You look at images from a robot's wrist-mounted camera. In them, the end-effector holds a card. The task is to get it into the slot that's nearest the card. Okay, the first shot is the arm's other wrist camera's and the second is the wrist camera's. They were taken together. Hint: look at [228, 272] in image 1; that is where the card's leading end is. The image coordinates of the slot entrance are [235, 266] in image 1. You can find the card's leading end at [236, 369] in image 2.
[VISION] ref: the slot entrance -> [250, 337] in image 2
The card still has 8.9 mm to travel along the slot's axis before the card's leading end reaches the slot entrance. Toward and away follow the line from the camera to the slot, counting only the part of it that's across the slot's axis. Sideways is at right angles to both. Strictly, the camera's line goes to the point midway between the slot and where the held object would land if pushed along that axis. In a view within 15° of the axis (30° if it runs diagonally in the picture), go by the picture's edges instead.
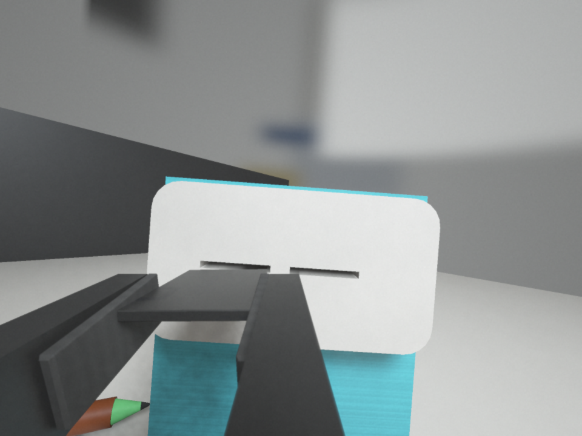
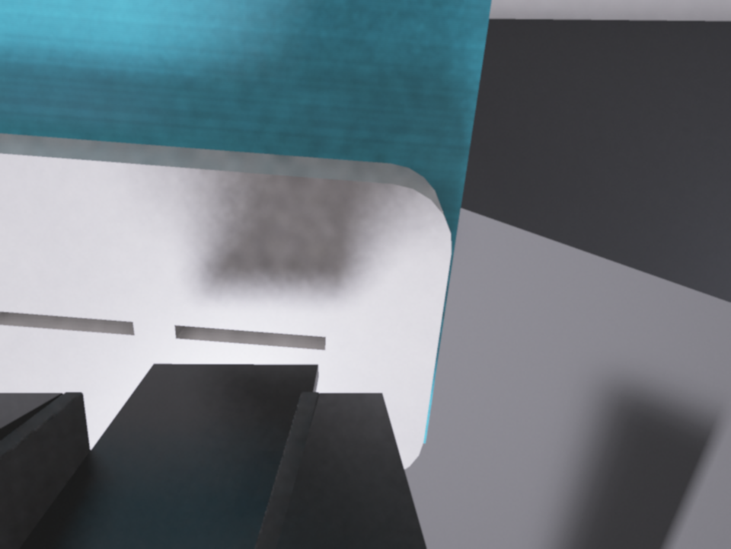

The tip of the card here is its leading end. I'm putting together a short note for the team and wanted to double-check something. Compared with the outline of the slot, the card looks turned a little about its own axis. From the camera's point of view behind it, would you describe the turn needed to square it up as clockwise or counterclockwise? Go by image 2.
Clockwise
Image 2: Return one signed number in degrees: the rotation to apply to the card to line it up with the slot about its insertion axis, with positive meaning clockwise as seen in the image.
4
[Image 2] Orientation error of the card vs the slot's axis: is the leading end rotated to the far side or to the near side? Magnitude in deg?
1° to the far side
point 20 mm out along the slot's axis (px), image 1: [219, 282]
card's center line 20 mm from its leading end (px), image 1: [206, 293]
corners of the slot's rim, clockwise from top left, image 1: [200, 260], [270, 265], [270, 272], [199, 267]
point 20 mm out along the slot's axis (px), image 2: [212, 419]
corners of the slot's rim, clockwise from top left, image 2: [174, 324], [326, 336], [325, 350], [175, 338]
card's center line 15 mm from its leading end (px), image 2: [205, 439]
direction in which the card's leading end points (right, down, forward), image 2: [0.02, -0.39, 0.92]
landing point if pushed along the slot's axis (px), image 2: [251, 337]
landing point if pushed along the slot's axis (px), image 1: [234, 266]
